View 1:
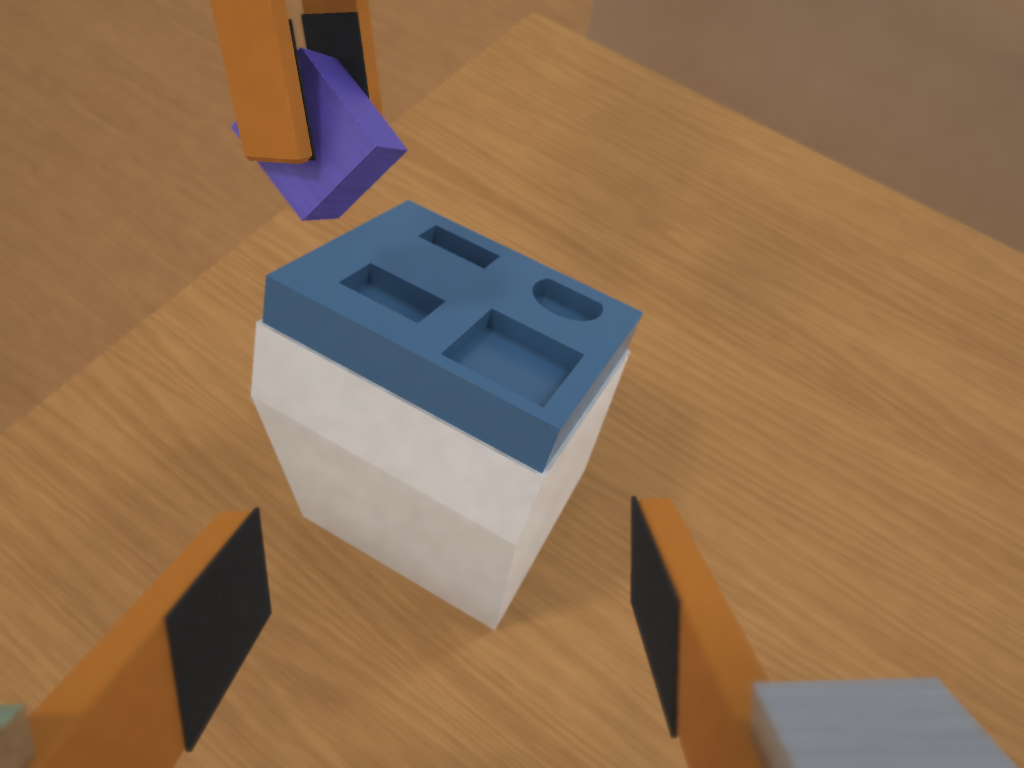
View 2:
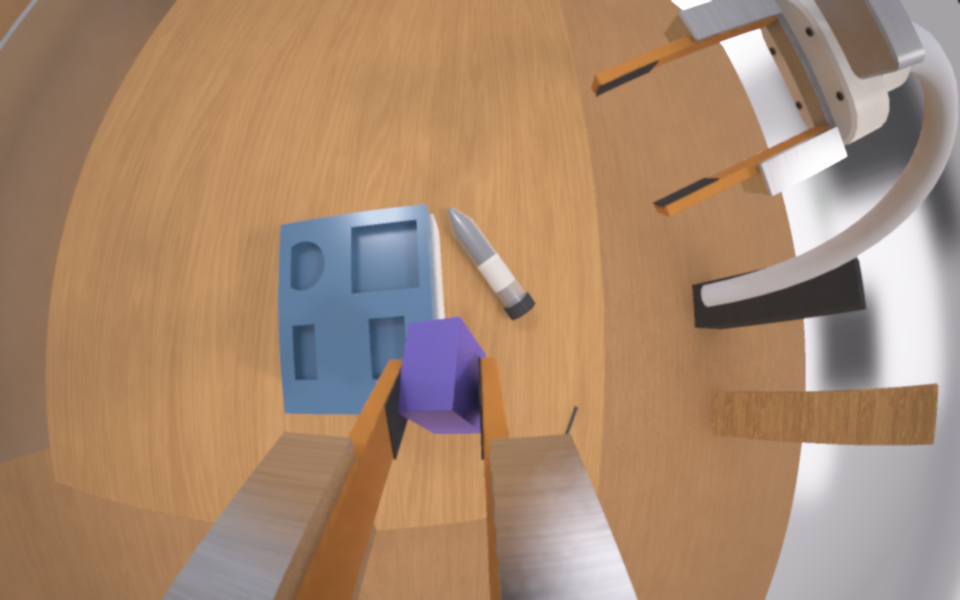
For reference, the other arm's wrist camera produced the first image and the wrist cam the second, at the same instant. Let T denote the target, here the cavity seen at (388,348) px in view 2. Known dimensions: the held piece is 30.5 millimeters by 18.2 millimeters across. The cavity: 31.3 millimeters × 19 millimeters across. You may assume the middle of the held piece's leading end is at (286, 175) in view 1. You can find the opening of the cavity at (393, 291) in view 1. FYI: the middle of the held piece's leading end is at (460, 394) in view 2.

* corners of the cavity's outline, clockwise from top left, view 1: (338, 282), (370, 263), (446, 301), (417, 323)
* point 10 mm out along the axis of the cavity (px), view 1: (398, 266)
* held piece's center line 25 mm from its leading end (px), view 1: (347, 110)
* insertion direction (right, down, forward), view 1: [-0.26, 0.76, 0.60]
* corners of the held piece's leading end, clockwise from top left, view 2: (441, 358), (486, 354), (483, 433), (434, 434)
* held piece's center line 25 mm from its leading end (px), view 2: (433, 367)
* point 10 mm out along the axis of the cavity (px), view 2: (382, 348)
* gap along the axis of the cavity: 44.9 mm
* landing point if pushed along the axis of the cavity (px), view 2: (465, 381)
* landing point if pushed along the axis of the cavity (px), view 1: (274, 310)
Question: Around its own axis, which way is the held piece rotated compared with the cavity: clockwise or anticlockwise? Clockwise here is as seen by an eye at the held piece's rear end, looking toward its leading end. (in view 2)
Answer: clockwise
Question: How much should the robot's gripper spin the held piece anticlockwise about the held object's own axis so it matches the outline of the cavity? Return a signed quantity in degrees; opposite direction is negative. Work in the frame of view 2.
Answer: +3
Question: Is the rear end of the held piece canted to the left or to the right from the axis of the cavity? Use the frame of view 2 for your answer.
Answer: left
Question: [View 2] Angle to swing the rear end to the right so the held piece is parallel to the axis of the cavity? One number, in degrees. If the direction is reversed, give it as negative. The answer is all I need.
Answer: +18
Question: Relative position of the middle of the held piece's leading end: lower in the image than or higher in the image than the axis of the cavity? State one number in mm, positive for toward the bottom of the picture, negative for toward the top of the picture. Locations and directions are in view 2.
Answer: +16.1
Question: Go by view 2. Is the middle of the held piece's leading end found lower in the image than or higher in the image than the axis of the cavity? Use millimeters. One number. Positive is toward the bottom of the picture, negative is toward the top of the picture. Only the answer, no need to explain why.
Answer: +16.1
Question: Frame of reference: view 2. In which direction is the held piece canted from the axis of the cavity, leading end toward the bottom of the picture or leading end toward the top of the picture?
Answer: down
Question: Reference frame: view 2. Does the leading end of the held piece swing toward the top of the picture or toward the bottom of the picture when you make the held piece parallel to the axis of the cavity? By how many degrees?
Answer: up, 26 degrees
